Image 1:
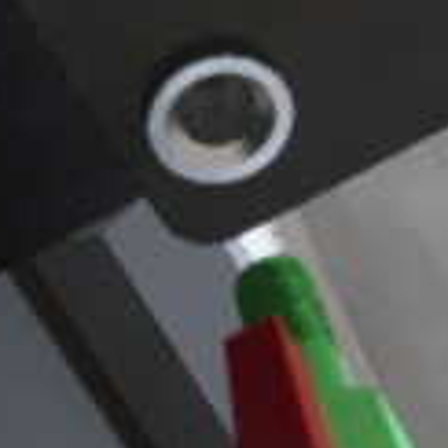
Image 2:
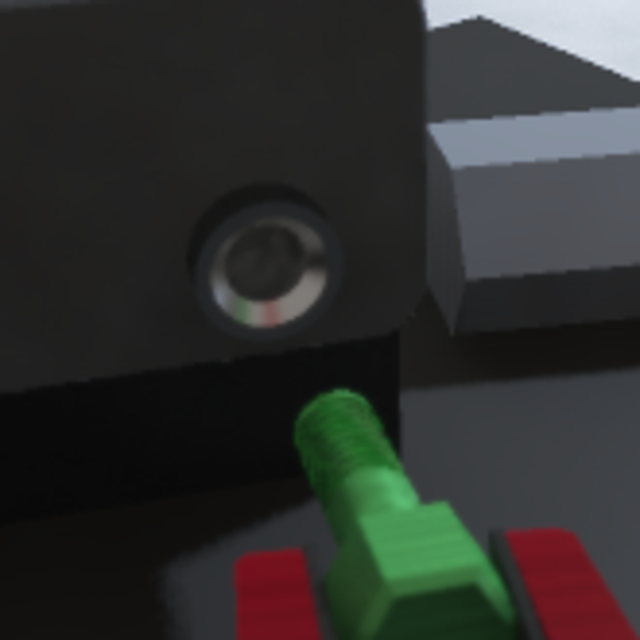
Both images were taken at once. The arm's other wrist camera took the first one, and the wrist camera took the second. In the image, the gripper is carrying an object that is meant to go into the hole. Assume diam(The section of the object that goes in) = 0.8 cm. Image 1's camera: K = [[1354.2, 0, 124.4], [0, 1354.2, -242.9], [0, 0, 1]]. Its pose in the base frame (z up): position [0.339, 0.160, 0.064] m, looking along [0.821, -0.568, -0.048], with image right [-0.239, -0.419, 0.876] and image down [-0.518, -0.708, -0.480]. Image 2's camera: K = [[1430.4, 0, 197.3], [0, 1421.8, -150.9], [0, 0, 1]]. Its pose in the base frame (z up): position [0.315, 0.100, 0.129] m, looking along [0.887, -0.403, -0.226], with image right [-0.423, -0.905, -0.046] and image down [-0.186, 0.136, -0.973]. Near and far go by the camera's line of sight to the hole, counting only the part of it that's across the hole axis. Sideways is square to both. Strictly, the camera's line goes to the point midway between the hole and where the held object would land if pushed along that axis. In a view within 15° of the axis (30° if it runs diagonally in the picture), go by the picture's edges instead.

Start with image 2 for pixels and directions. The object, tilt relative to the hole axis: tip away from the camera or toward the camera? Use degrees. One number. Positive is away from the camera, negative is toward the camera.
0
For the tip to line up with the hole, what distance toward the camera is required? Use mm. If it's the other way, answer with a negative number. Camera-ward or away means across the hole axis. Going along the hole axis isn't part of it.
0.0
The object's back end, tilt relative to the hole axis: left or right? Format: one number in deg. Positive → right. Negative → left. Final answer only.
0
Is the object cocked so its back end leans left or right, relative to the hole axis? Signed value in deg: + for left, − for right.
0
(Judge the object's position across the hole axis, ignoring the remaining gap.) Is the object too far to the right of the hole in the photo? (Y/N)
N
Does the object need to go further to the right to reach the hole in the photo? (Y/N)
Y
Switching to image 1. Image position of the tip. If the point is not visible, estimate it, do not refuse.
[272, 285]
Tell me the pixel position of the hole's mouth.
[221, 121]
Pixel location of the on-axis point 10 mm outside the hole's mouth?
[238, 173]
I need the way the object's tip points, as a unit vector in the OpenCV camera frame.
[-0.13, -0.33, 0.94]
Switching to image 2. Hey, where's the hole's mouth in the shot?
[269, 272]
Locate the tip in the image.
[334, 427]
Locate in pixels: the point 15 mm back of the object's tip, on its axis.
[384, 536]
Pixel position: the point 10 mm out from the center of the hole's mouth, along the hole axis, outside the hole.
[292, 319]
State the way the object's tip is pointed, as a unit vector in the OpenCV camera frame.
[-0.18, -0.22, 0.96]
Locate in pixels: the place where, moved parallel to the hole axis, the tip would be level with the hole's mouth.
[264, 275]
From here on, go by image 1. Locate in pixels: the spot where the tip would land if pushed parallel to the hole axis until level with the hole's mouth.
[216, 117]
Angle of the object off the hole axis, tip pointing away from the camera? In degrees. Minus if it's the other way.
0
